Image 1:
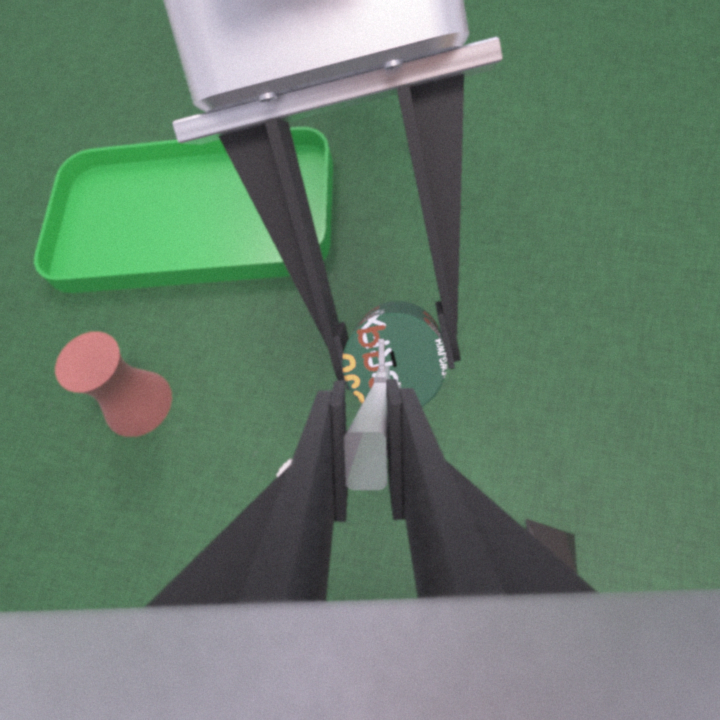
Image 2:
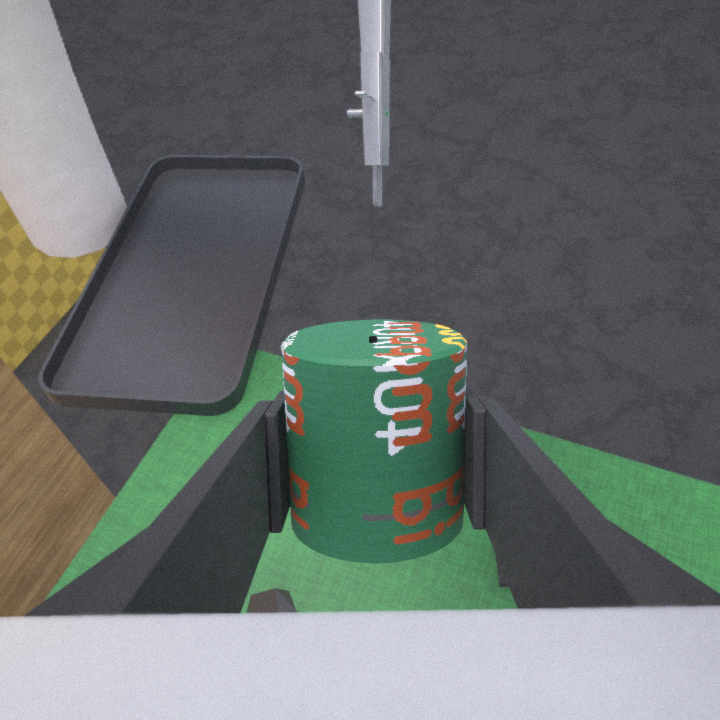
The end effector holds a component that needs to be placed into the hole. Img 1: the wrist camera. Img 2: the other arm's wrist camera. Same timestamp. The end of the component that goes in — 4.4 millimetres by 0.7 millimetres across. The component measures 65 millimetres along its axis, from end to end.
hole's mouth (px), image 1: (393, 359)
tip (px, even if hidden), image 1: (385, 373)
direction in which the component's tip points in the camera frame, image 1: [0.07, -0.19, 0.98]
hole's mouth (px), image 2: (373, 339)
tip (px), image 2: (377, 206)
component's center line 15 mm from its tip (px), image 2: (376, 100)
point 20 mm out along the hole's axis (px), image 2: (370, 211)
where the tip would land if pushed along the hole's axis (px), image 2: (379, 340)
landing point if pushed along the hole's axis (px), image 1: (389, 357)
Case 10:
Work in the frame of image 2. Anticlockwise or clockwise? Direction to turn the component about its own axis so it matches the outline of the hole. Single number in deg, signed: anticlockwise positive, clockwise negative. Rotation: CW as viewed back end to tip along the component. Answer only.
11
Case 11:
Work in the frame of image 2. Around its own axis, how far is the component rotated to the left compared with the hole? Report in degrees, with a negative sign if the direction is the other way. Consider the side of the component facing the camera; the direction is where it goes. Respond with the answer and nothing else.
11
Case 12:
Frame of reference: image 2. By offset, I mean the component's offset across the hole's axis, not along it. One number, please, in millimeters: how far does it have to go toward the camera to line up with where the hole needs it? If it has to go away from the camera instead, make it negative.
-1 mm
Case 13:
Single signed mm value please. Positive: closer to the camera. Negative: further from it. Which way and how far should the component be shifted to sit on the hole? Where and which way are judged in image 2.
-1
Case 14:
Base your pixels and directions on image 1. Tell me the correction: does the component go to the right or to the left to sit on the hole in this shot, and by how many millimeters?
To the right, 1 millimeter
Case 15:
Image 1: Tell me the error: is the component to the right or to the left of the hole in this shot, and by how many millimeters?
To the left, 1 millimeter
